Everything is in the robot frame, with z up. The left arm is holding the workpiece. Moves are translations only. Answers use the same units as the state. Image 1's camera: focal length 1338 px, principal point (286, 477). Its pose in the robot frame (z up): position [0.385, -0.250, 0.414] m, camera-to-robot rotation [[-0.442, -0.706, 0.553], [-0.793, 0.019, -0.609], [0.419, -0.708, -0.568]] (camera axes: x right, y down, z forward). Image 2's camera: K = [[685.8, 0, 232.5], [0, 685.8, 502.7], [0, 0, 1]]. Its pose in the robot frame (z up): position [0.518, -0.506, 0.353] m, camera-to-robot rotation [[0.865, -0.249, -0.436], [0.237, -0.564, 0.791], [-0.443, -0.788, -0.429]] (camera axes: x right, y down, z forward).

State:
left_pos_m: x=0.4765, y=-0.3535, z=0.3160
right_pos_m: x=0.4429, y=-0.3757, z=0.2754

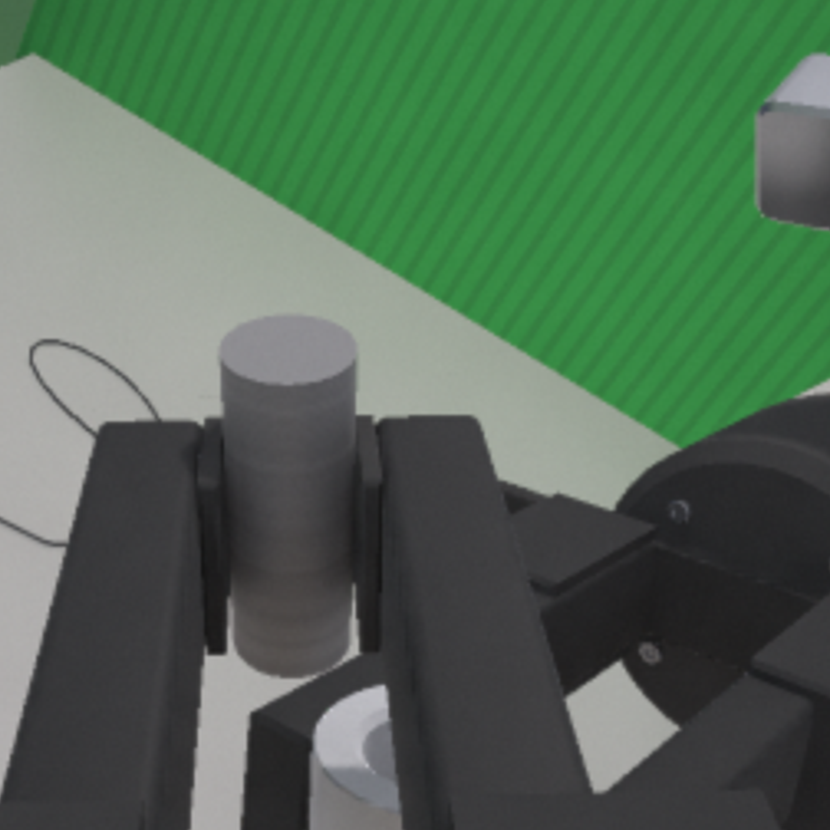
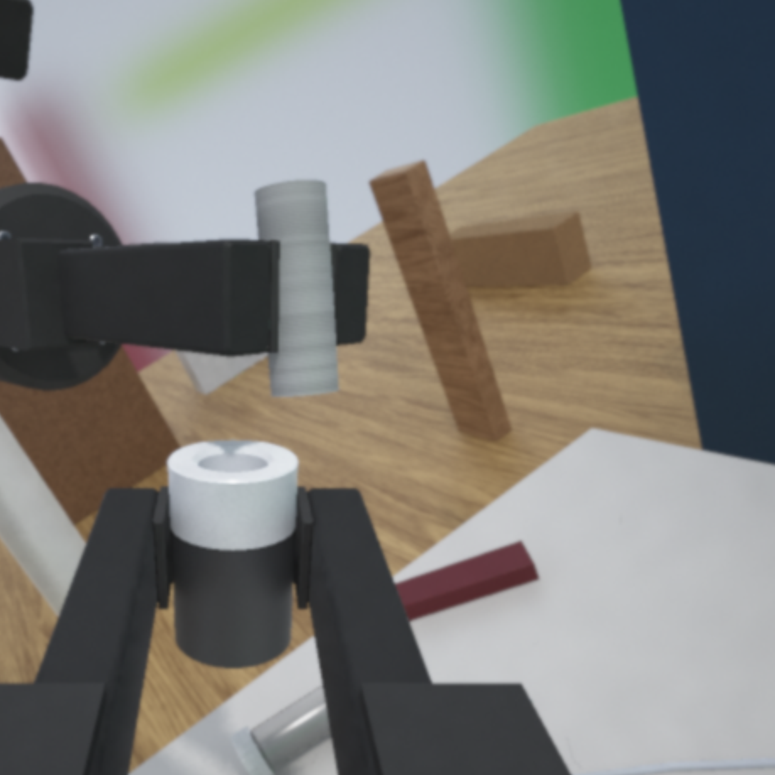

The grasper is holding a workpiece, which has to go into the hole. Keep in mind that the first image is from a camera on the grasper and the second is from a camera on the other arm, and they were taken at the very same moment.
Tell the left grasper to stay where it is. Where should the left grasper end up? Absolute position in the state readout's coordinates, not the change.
x=0.4765, y=-0.3535, z=0.3160
